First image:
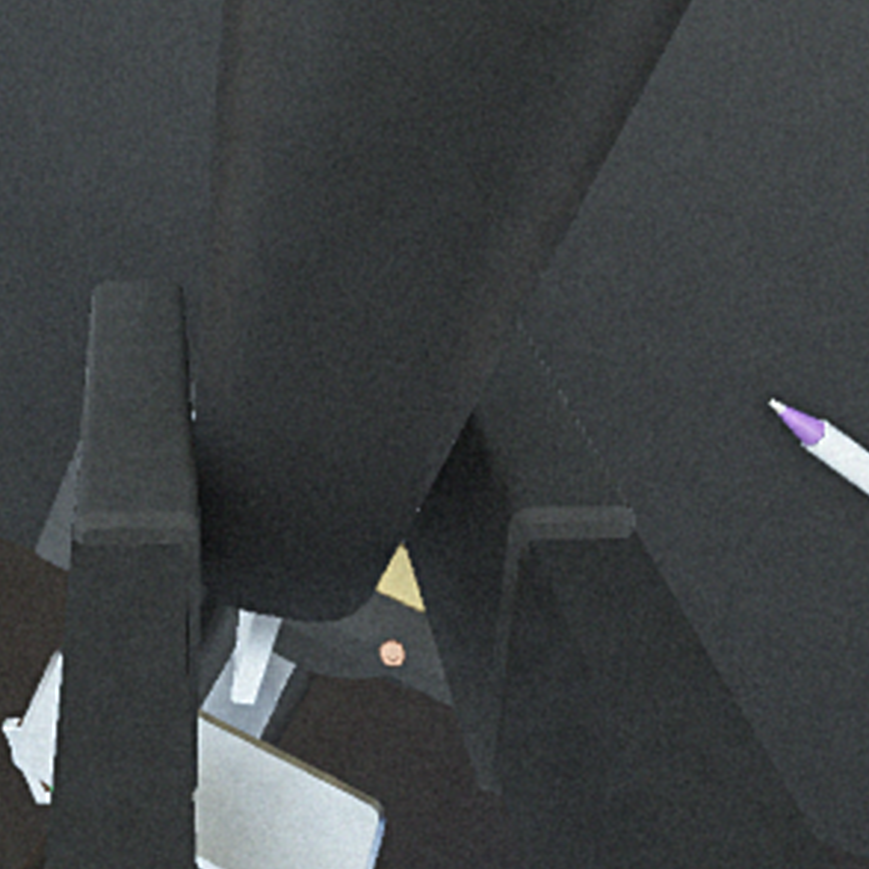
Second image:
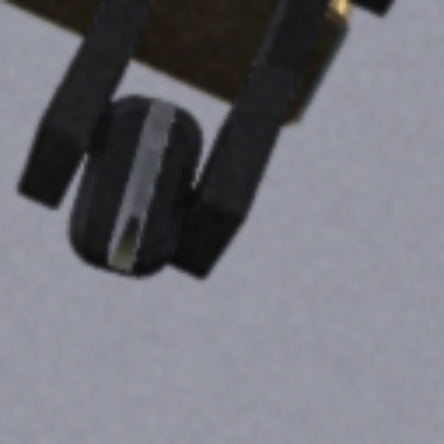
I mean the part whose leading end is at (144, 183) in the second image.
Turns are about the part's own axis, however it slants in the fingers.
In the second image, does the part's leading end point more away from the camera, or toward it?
toward

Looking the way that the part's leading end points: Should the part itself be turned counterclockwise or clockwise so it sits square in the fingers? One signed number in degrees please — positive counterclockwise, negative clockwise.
9
